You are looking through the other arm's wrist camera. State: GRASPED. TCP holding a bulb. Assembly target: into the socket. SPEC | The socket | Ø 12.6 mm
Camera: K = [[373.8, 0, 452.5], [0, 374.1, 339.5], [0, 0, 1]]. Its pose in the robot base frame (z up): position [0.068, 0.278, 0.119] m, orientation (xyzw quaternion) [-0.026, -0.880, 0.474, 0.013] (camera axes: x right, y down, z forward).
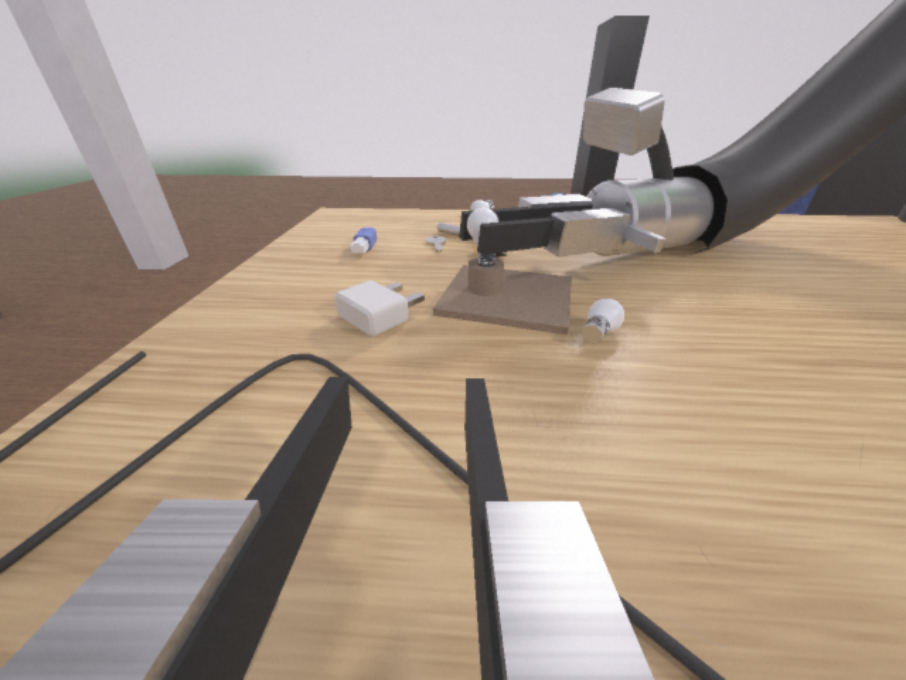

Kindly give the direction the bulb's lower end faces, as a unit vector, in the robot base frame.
[-0.16, 0.07, -0.98]
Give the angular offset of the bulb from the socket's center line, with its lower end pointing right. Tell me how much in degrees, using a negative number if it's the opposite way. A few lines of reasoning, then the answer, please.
Lower end at [487, 261]
30 mm back along its center line: [481, 215]
If it were straight, that would be at [489, 216]
The difference has a component of 8.1 px left
At about 1.6 px/mm, that's 8.1 / 1.6 = 5.1 mm
Its tail end leans asin(5.1 / 30) = 10° that way, so its lower end points right
=> +10
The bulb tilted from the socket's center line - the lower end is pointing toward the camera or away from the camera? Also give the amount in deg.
3° toward
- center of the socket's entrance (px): [486, 263]
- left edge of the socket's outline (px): [476, 263]
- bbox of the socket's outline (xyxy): [476, 260, 495, 267]
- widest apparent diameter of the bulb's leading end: 17 px
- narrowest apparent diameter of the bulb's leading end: 6 px
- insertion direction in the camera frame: [0.00, 0.83, 0.55]
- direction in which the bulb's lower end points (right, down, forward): [0.16, 0.86, 0.49]
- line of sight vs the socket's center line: 68°
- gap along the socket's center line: 1.1 mm
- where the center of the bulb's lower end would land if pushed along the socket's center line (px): [487, 263]
